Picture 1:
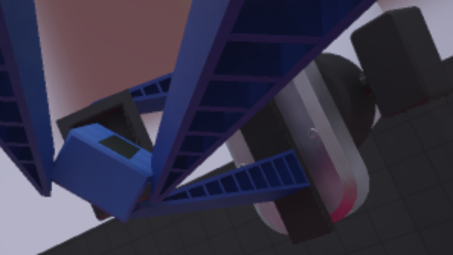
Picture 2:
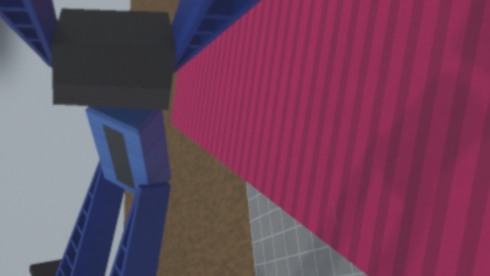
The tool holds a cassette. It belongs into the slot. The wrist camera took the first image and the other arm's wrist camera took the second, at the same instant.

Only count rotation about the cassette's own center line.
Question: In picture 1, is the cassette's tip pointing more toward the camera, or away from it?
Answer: away

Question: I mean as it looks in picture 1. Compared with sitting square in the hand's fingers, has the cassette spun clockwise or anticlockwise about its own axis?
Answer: clockwise

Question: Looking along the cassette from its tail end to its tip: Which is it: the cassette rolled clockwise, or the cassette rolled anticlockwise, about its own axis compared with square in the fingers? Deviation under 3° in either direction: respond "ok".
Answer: clockwise
